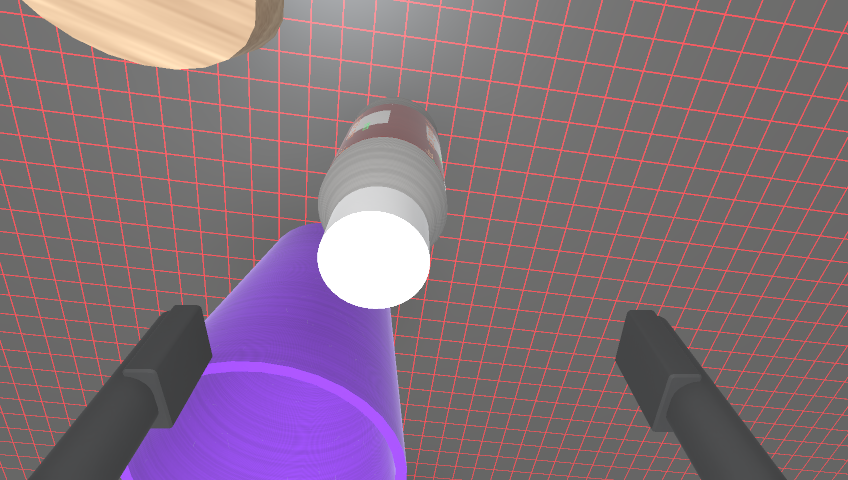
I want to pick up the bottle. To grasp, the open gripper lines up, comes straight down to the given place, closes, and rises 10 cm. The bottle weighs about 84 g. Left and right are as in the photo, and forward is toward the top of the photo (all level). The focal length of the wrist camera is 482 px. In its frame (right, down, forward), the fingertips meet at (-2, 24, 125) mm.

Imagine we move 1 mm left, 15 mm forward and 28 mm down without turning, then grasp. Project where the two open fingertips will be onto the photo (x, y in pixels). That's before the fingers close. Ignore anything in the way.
(232, 233) and (592, 238)

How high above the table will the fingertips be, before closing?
85 mm

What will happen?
It's held firmly, and lifts cleanly.
